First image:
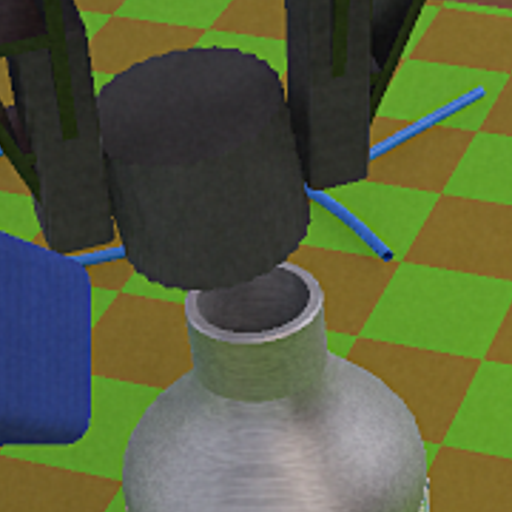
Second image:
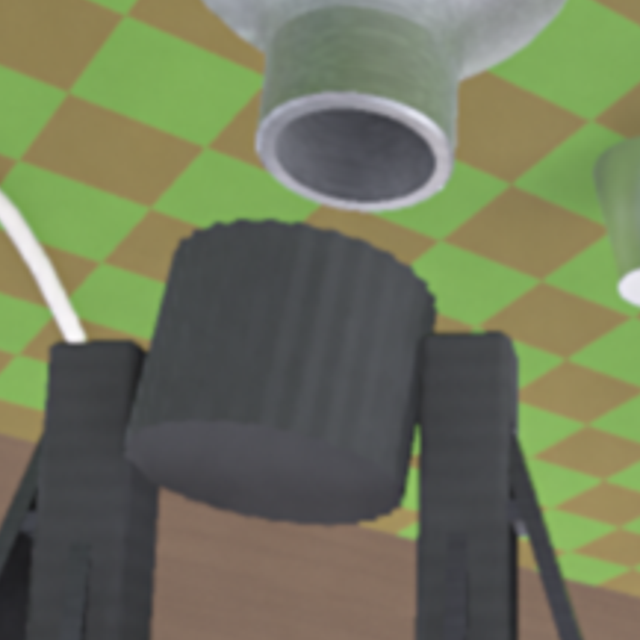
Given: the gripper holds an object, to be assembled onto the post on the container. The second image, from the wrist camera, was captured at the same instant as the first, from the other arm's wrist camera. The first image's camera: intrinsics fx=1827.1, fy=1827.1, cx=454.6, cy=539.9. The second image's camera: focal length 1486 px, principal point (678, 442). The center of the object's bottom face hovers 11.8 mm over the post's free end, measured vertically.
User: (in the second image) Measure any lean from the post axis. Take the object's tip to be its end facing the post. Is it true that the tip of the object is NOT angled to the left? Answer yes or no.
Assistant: yes

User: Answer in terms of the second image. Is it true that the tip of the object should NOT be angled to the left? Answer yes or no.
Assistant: no

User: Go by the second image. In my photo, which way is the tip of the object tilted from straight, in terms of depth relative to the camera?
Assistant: Toward the camera

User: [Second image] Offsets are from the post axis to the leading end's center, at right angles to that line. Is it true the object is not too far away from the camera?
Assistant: No

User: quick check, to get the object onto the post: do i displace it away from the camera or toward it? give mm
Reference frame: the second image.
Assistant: toward the camera, 2.3 mm
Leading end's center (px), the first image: (217, 228)
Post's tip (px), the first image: (253, 298)
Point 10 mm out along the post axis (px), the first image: (244, 227)
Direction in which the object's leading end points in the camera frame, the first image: [0.12, 0.66, 0.75]
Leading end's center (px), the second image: (307, 288)
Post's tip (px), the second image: (356, 157)
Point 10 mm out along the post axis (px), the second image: (347, 259)
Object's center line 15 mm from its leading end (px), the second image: (271, 457)
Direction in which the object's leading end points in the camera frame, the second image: [0.09, -0.91, 0.39]
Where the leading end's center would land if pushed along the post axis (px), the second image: (318, 169)
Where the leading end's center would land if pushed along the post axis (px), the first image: (229, 312)
